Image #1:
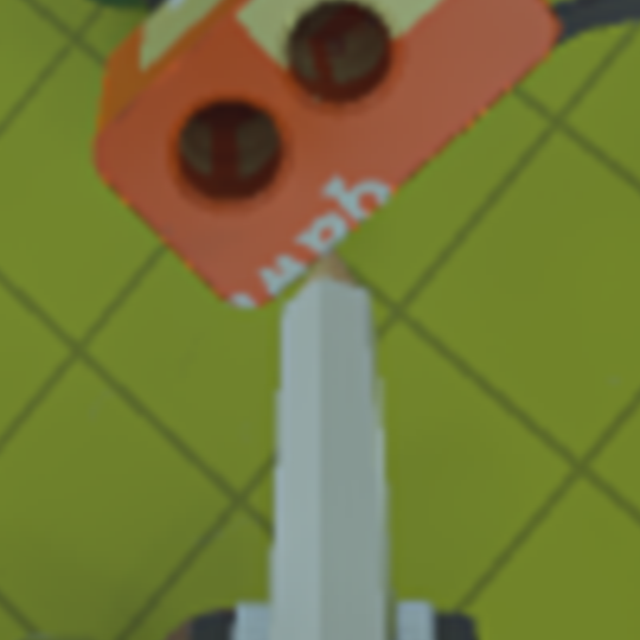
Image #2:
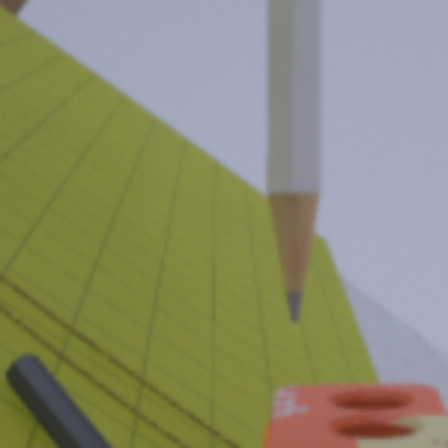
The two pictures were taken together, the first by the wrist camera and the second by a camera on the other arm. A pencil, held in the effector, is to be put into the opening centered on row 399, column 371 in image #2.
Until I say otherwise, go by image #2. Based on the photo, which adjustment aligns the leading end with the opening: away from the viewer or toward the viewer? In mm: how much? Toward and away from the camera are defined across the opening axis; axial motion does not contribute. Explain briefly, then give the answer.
Image #2: leading end at (294, 322), opening at (371, 399)
Image #1: leading end at (329, 249), opening at (230, 153)
Let g be the gap along the axis, d the offset away from image #2's camera, and s the offset to the right in image #2
s ≈ -11.2 mm
In image #2 it looks 11.2 mm out along the axis: 0.97 g + 0.23 d + 0.01 s = 11.2
In image #1 it looks 9.1 mm across the axis (right is positive): -0.77 d - 0.63 s = 9.1
Solving: g = 12.3 mm, d = -2.7 mm
=> 2.7 mm away

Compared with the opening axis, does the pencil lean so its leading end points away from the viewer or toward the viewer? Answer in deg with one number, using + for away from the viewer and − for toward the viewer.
-4
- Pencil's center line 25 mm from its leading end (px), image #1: (330, 348)
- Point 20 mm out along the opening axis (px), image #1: (234, 211)
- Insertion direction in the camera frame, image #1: [-0.06, -0.34, 0.94]
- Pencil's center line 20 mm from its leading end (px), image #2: (294, 184)
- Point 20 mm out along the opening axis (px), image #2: (370, 266)
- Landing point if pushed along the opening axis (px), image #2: (296, 404)
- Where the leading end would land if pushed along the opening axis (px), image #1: (322, 212)
